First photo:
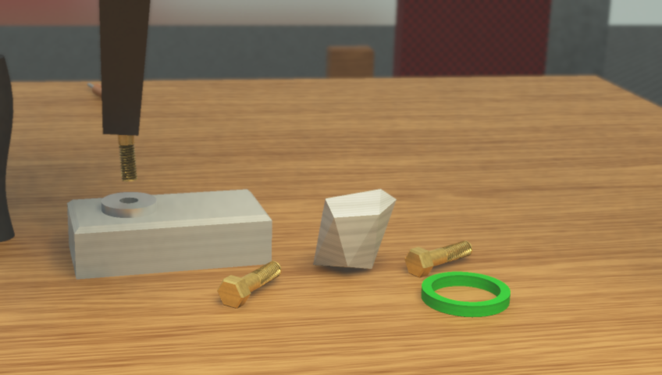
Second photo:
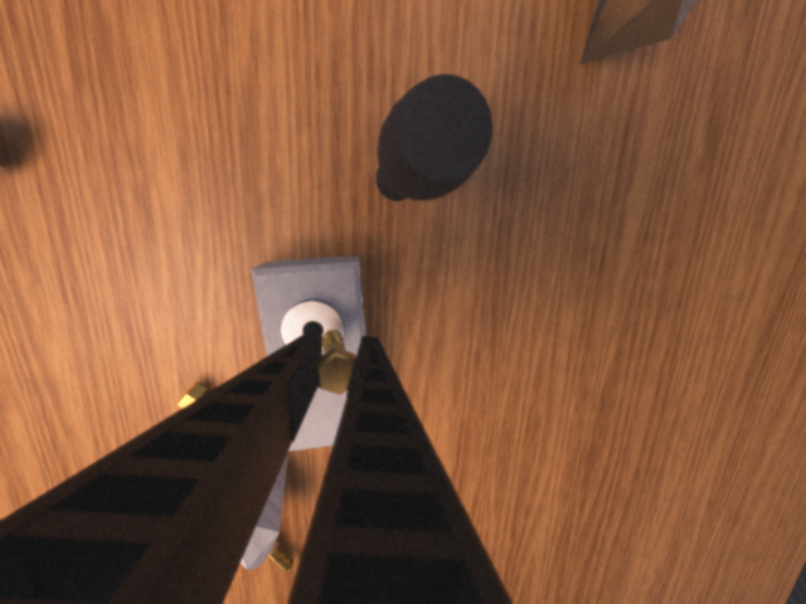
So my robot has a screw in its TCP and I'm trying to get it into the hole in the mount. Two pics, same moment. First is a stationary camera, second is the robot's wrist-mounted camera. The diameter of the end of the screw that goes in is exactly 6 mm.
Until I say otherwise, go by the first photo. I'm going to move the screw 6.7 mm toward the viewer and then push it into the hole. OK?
No. Tilt the screw's back end 3° to the right and 7° toward the viewer, pivoting on its tip. Then make that move, and slide it straight in.
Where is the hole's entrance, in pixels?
x=129, y=200
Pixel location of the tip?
x=129, y=180
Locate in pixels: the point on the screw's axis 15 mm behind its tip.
x=126, y=139
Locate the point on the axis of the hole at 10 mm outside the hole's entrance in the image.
x=128, y=173
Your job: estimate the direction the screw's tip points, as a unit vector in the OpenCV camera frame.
[0.05, 0.98, 0.19]
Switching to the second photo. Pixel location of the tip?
x=332, y=338
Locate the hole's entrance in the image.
x=313, y=330
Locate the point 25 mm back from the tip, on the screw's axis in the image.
x=337, y=370
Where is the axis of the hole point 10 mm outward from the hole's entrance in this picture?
x=308, y=342
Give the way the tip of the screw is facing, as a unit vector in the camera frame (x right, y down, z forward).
[-0.26, -0.20, 0.94]
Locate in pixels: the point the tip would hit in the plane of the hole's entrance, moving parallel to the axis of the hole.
x=333, y=332
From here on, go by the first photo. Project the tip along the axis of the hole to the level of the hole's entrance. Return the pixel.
x=129, y=194
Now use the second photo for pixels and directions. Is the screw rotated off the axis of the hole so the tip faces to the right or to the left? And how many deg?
Left, 6°
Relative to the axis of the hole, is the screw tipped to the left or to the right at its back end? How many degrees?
Right, 6°
